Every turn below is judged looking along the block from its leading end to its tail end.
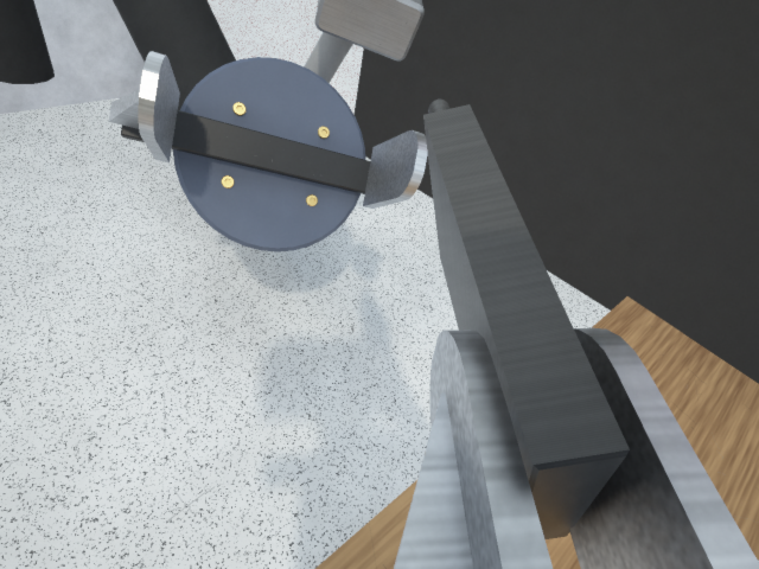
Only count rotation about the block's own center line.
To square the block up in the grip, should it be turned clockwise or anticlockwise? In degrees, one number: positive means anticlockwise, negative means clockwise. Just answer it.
13.8
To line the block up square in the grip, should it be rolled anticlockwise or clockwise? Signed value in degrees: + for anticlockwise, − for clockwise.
13.8
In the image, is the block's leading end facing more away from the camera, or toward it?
away
